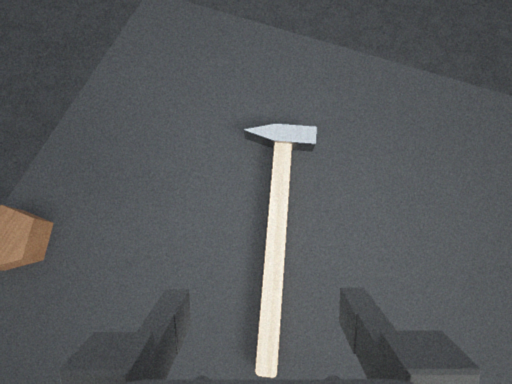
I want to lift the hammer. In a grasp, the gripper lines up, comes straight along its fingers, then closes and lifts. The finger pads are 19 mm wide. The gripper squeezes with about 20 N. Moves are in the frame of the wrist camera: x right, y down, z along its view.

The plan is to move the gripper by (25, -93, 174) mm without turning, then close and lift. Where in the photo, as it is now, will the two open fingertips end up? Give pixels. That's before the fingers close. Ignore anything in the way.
(248, 160) and (313, 159)

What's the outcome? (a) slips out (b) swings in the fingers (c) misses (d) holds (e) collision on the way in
d

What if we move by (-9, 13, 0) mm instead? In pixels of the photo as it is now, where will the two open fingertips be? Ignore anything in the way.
(172, 331) and (321, 330)

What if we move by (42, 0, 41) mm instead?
(269, 279) and (383, 278)

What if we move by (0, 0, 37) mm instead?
(204, 281) and (321, 280)

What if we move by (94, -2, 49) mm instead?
(345, 272) and (455, 271)
